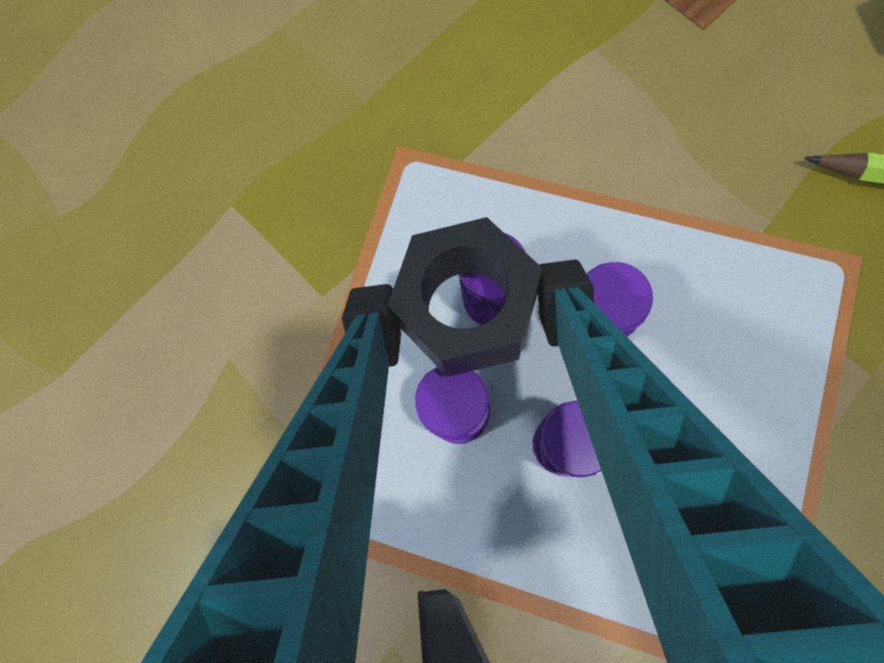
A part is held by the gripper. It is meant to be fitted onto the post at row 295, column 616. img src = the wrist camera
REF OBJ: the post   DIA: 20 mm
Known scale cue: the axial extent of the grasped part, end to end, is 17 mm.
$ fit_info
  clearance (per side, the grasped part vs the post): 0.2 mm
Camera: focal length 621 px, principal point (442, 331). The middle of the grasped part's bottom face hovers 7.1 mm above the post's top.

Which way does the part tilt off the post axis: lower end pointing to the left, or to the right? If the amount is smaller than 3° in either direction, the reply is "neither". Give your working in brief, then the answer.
Lower end at (468, 310)
10 mm back along its center line: (466, 296)
If it were straight, that would be at (466, 299)
The difference has a component of 1.1 px to the left
At about 4.09 px/mm, that's 1.1 / 4.09 = 0.3 mm
Its upper end leans asin(0.3 / 10) = 2° that way, so its lower end points to the right
Final answer: neither
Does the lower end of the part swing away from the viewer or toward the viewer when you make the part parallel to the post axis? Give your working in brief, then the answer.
Lower end at (468, 310)
10 mm back along its center line: (466, 296)
If it were straight, that would be at (466, 299)
The difference has a component of 2.7 px away from the viewer
At about 4.0 px/mm, that's 2.7 / 4.0 = 0.7 mm
Its upper end leans asin(0.7 / 10) = 4° that way, so its lower end points toward the viewer
Final answer: Away
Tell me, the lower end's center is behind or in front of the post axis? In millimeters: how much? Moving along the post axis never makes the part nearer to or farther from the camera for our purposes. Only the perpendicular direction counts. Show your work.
Lower end at (468, 310), post at (616, 295)
Gap along the axis ≈ 7.1 mm
Pushed straight on, it lands at (469, 316)
Its miss has a component of 60.0 px toward the viewer
Scale that way ≈ 3.61 px/mm
Offset = 60.0 / 3.61 = 16.6 mm
Final answer: In front, 16.6 mm
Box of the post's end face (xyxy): [582, 263, 651, 328]
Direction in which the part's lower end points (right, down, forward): [0.09, 0.29, 0.95]
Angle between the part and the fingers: 44°
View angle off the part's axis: 19°
